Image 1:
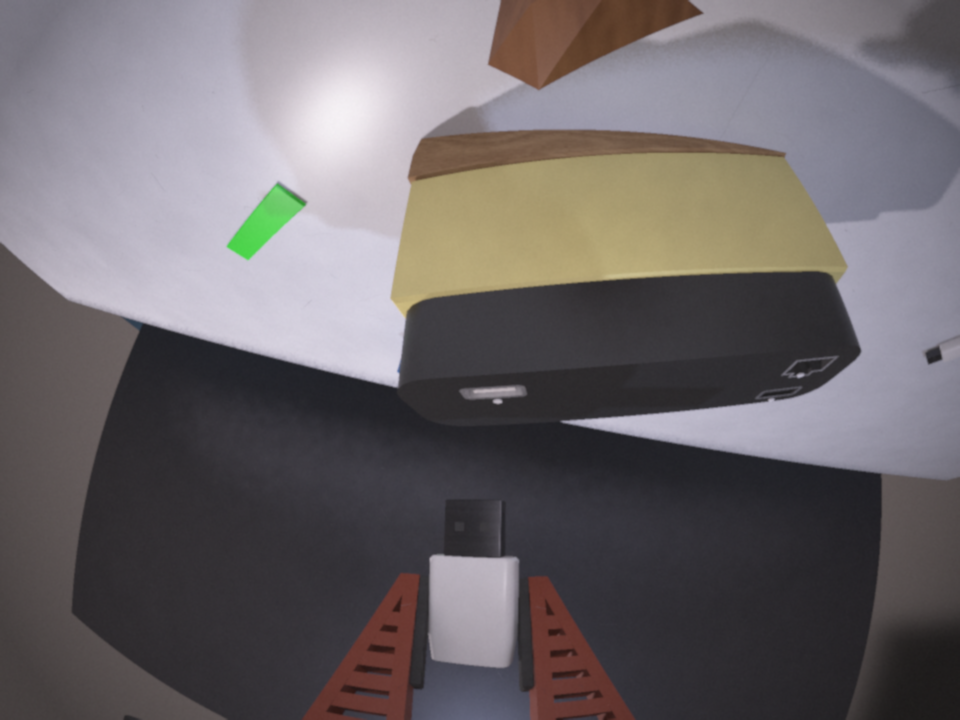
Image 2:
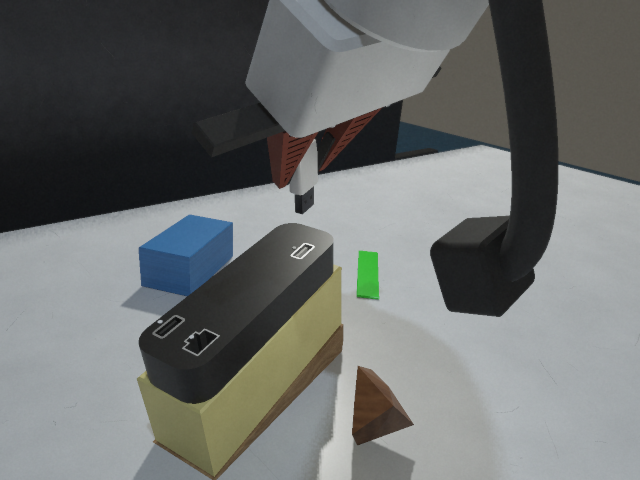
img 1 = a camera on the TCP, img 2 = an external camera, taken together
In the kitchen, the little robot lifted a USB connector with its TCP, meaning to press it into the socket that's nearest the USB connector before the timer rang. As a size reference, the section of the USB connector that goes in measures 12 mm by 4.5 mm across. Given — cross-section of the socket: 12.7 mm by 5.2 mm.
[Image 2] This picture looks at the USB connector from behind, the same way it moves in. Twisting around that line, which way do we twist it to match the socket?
Clockwise.

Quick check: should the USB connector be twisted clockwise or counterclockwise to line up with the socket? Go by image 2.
clockwise

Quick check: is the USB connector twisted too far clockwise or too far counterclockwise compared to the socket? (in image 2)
counterclockwise

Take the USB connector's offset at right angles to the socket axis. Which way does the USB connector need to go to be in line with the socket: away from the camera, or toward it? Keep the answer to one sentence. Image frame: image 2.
It needs to go toward the camera.

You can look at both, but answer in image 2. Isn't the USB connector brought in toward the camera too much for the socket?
No

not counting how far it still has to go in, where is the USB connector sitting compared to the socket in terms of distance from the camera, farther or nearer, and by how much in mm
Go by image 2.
farther, 3.0 mm

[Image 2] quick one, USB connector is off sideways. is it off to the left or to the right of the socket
to the right

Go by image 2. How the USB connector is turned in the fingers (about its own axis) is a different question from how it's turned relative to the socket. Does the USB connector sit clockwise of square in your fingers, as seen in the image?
No

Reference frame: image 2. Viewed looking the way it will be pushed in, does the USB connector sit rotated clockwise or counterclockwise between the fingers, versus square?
counterclockwise

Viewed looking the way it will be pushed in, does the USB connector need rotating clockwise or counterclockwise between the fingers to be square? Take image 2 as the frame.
clockwise
